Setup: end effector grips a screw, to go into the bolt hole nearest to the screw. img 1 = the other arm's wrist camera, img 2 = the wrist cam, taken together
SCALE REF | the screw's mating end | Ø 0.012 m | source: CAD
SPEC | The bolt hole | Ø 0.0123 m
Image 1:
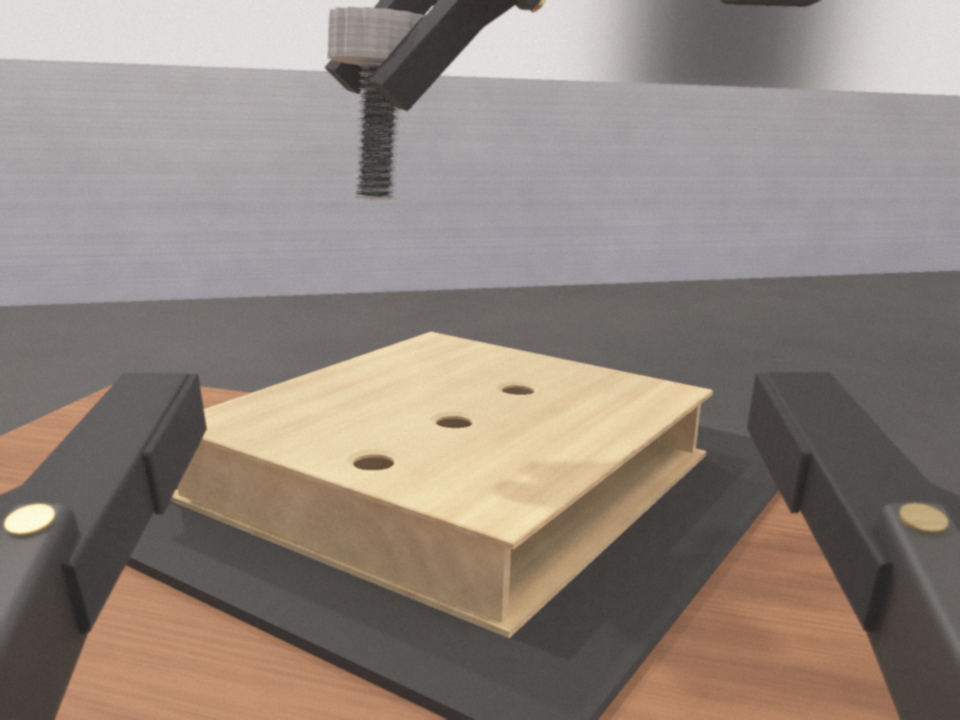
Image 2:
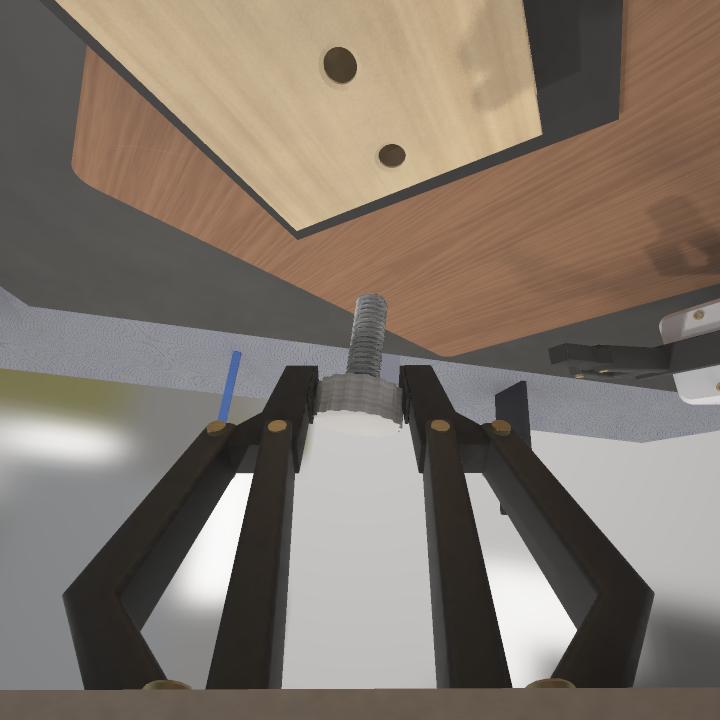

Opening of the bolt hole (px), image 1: (373, 459)
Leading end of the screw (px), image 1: (374, 198)
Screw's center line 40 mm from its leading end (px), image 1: (383, 44)
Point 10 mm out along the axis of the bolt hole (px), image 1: (373, 427)
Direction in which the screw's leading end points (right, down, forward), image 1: [-0.08, 0.97, 0.23]
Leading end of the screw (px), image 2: (372, 302)
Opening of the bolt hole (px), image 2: (391, 157)
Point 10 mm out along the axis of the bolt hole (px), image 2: (390, 174)
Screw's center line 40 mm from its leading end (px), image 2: (359, 404)
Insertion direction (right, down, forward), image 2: [0.09, -0.93, 0.36]
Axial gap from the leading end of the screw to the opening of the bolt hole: 75 mm
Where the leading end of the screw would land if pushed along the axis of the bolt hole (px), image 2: (384, 154)
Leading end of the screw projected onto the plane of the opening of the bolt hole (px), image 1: (375, 454)
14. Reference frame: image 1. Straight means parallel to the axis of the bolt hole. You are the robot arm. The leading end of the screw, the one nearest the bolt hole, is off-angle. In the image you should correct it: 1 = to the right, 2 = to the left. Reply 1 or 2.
1
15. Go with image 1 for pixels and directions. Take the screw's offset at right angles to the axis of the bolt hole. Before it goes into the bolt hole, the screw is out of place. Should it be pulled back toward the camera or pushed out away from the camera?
Pulled back
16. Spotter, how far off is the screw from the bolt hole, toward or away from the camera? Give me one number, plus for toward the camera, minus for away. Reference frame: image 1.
-4 mm
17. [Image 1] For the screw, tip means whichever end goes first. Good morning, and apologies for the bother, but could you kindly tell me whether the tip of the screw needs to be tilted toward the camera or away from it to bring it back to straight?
Away
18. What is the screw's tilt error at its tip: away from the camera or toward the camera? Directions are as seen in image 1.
The tip is off by 3° toward the camera.
